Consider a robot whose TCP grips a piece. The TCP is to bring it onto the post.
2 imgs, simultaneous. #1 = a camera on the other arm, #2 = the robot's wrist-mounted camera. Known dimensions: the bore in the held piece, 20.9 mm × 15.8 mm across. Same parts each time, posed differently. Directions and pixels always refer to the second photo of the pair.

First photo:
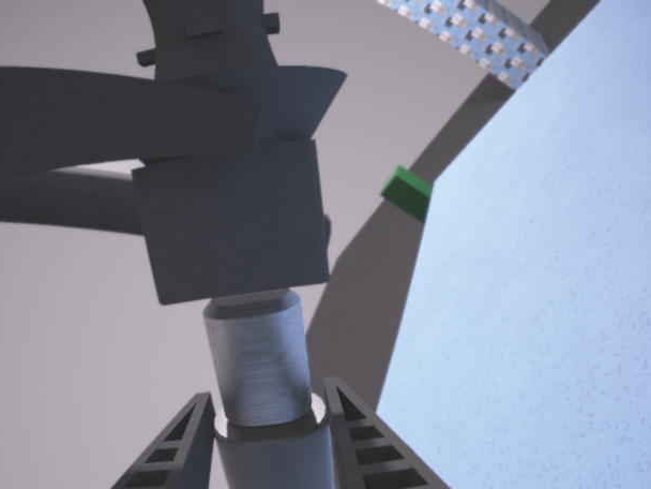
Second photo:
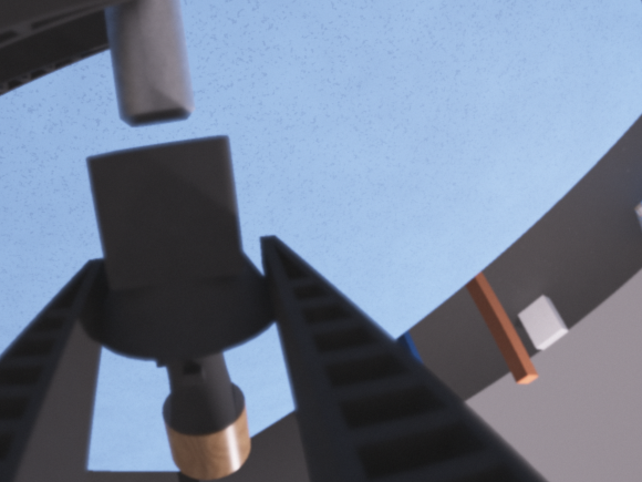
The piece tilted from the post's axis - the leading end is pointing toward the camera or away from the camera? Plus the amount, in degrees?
0°
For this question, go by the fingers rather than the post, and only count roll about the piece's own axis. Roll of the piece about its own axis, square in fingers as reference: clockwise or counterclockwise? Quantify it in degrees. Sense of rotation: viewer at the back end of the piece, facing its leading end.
0°

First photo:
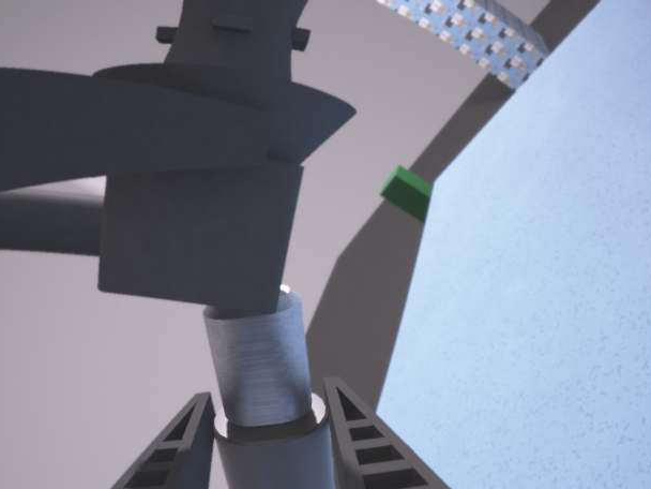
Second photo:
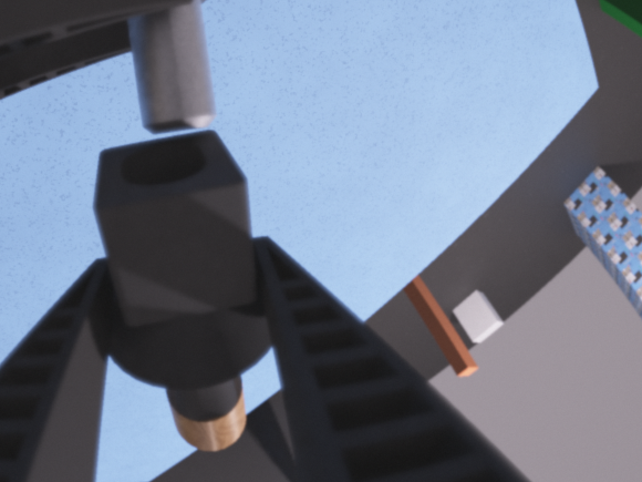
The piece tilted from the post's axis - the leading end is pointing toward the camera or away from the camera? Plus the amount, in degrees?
toward, 18°
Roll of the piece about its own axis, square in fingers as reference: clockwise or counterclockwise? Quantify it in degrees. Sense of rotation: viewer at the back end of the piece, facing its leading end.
clockwise, 7°

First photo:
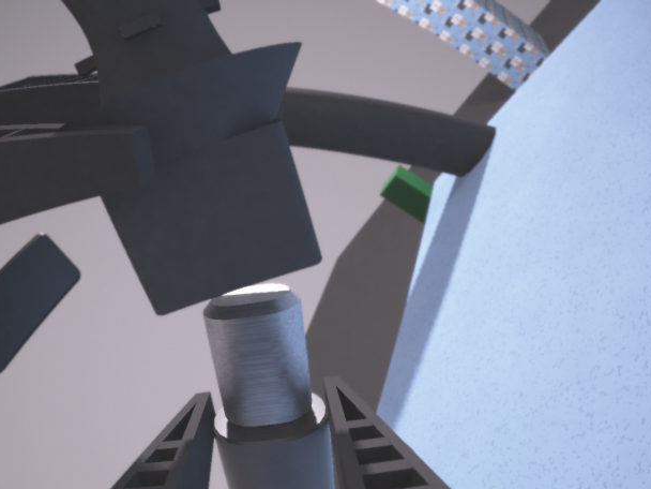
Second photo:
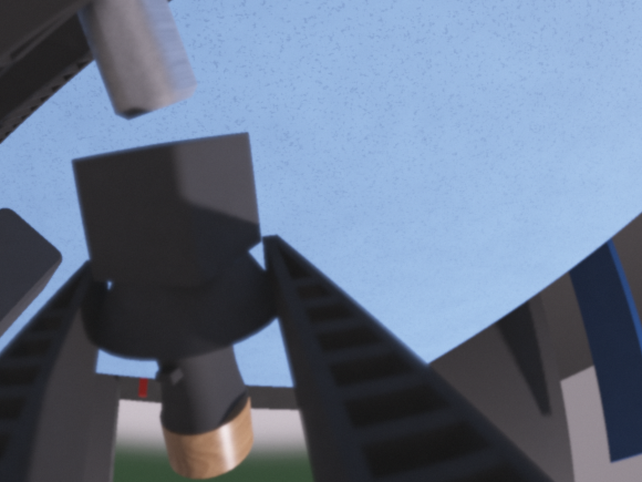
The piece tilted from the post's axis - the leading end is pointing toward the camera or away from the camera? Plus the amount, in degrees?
away, 4°
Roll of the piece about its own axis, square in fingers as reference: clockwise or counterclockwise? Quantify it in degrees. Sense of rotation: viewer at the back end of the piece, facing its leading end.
counterclockwise, 29°

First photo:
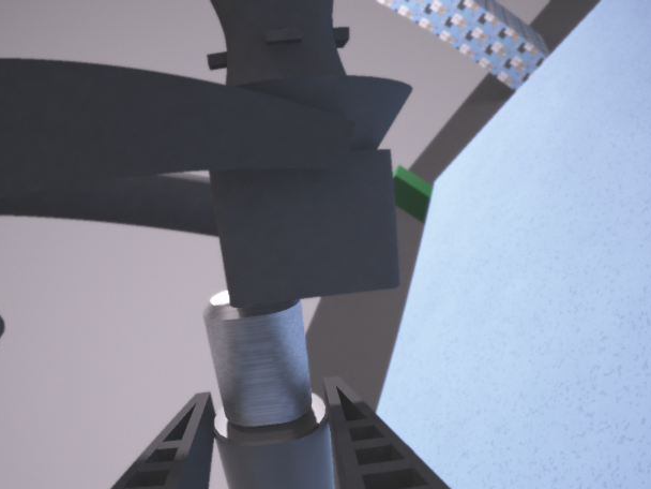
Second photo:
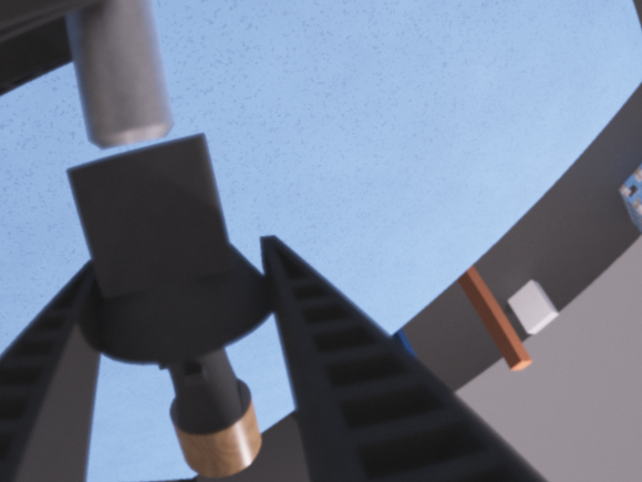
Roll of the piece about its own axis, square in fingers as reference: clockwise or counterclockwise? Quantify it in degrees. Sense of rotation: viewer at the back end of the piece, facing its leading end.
0°

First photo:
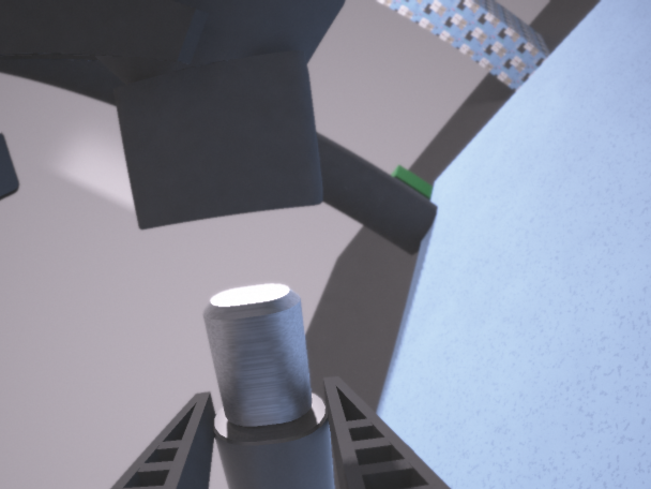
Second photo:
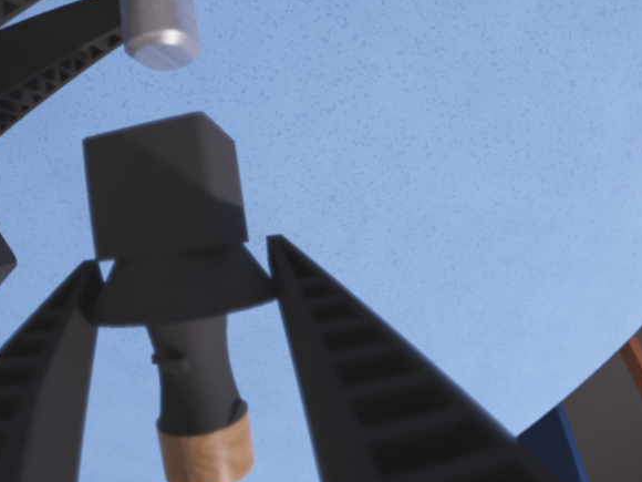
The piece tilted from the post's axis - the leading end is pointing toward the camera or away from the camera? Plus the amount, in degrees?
0°
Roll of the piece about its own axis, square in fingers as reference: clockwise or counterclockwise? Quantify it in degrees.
counterclockwise, 14°
